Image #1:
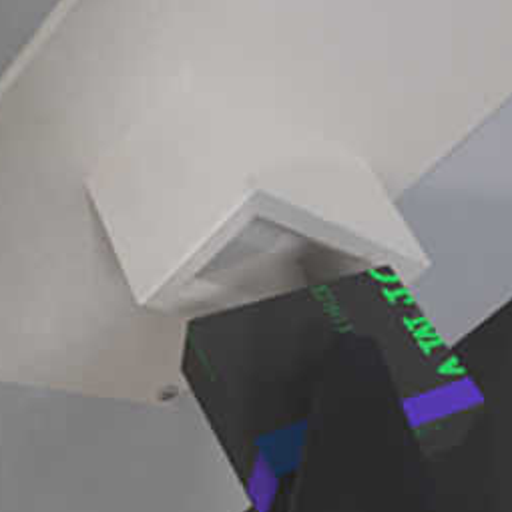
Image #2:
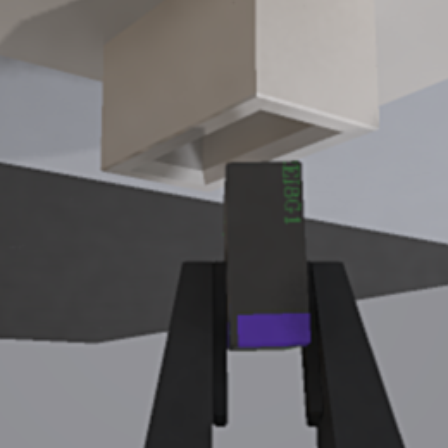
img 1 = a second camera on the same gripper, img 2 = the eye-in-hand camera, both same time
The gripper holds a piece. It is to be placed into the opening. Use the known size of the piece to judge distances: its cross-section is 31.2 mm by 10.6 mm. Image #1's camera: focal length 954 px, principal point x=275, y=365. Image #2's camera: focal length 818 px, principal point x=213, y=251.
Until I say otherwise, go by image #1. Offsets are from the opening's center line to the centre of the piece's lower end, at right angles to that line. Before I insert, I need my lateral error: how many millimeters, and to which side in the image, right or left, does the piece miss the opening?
4 mm, left
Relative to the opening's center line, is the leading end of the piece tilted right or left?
left
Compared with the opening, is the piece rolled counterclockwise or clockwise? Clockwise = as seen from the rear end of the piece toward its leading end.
counterclockwise
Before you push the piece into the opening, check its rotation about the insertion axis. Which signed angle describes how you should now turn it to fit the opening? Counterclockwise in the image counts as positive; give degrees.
-36°
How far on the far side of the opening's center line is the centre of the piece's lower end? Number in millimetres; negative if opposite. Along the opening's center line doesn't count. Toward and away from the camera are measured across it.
-7
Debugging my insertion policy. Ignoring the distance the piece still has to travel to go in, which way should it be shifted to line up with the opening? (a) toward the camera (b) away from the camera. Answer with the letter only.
b
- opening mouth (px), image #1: x=297, y=283
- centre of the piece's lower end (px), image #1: x=284, y=313
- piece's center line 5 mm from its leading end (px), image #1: x=301, y=340
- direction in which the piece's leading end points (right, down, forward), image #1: [-0.45, -0.76, 0.47]
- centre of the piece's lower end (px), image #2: x=257, y=185
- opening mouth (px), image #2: x=228, y=152
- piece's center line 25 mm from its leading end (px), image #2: x=263, y=345
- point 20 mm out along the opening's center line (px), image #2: x=229, y=271
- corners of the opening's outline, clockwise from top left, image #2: x=144, y=170, x=262, y=116, x=325, y=133, x=202, y=181
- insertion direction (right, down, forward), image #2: [0.00, -0.98, 0.19]
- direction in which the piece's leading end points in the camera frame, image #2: [-0.03, -0.99, 0.14]
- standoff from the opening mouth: 7 mm
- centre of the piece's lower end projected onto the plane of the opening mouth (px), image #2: x=257, y=140
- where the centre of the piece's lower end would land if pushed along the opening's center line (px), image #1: x=263, y=273
